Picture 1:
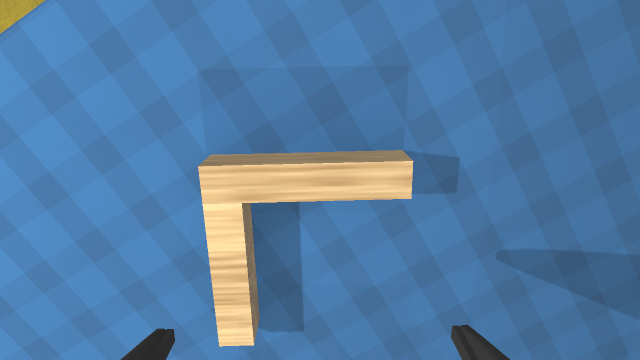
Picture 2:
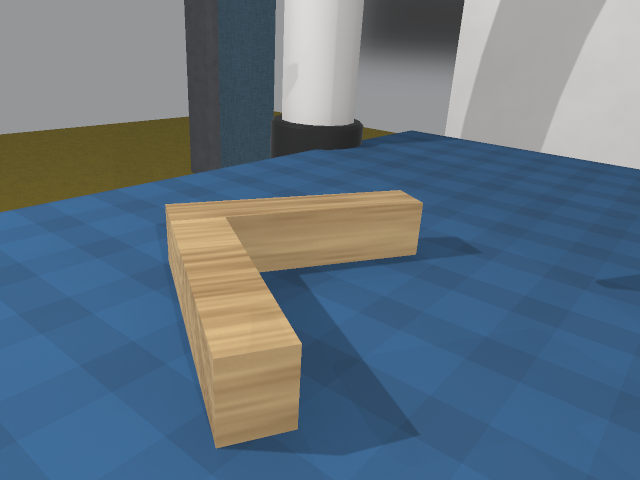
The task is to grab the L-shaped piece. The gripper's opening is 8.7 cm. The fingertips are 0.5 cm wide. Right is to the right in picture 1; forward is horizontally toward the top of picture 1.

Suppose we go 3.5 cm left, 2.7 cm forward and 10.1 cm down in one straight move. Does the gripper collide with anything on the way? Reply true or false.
true
